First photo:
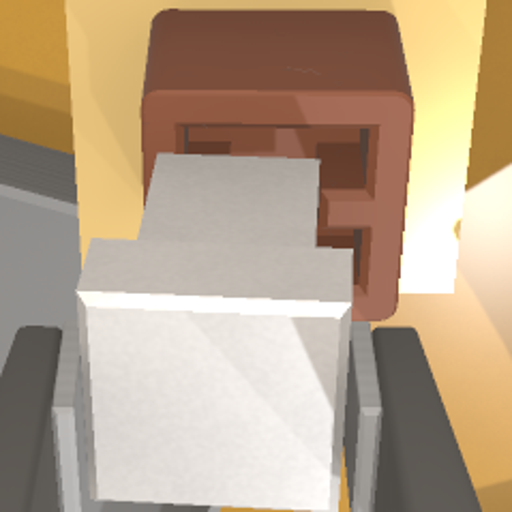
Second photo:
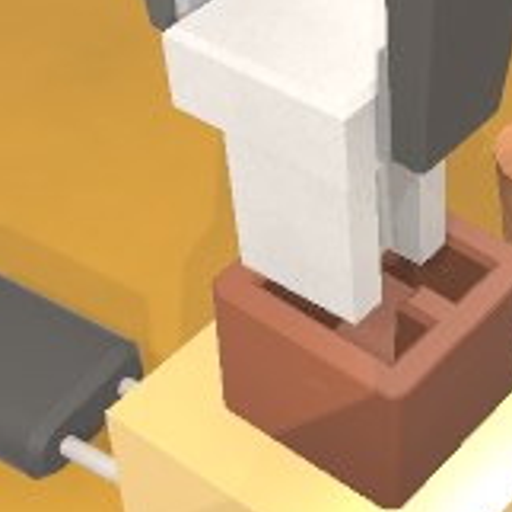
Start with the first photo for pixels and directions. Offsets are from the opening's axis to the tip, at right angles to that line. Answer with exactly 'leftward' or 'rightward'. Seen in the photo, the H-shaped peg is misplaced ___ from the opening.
leftward

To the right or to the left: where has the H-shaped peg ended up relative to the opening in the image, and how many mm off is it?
To the left, 4.2 mm

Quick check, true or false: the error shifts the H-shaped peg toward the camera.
False

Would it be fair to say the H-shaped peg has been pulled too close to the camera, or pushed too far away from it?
pushed

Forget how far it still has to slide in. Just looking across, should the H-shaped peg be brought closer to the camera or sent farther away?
closer

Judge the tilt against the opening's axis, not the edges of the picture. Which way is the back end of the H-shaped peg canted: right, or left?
It's canted left.
